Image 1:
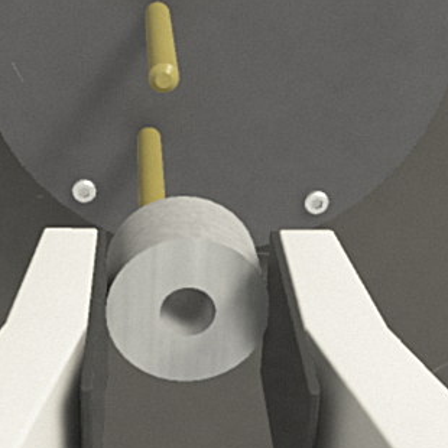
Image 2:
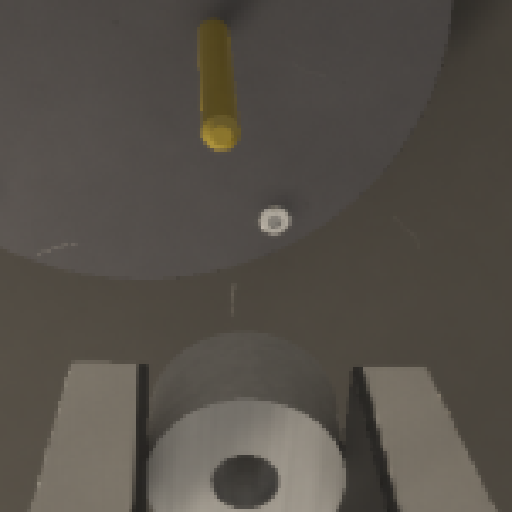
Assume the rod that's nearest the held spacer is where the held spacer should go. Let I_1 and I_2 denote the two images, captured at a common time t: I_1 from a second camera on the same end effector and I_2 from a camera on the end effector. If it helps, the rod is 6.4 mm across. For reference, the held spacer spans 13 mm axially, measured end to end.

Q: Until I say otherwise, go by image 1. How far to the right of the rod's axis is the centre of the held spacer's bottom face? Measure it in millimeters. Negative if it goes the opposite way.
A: 0
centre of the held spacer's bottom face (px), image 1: (180, 264)
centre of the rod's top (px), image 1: (163, 80)
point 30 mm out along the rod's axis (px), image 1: (168, 129)
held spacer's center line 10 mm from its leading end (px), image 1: (186, 300)
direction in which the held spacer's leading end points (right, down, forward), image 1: [0.00, -0.43, 0.90]
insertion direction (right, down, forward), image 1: [0.02, -0.44, 0.90]
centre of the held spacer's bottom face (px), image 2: (243, 409)
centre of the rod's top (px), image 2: (221, 135)
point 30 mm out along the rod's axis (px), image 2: (227, 212)
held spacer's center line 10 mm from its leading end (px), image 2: (245, 464)
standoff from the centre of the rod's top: 82 mm
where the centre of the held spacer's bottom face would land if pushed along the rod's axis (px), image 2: (222, 132)
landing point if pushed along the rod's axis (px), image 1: (162, 83)
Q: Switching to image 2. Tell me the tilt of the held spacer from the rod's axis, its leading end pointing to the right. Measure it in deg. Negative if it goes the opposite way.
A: 1.3
